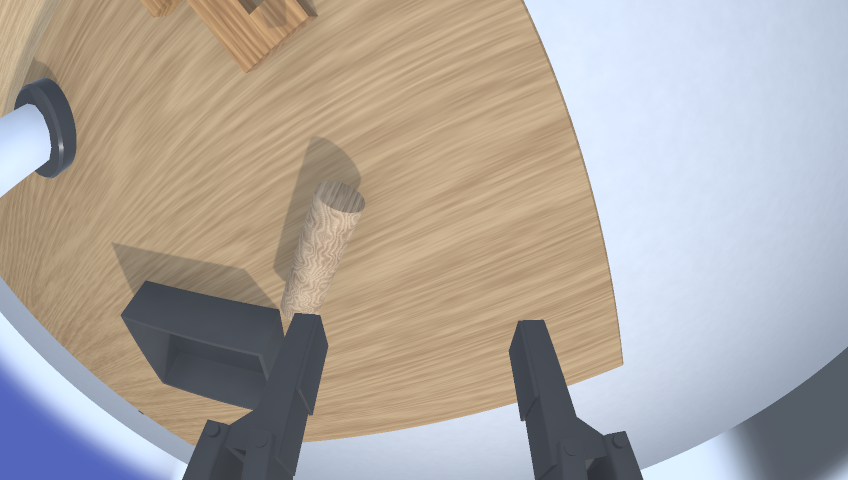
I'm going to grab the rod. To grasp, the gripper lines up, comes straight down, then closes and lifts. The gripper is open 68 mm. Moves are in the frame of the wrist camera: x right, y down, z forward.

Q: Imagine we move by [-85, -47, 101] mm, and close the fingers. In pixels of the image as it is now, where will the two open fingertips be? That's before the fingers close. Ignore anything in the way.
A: [248, 219] and [342, 221]

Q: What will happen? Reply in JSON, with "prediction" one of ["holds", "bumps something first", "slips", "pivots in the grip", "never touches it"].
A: {"prediction": "bumps something first"}

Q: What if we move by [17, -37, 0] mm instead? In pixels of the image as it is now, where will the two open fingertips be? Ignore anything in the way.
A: [370, 229] and [560, 235]

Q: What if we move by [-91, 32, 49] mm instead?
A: [204, 352] and [311, 367]
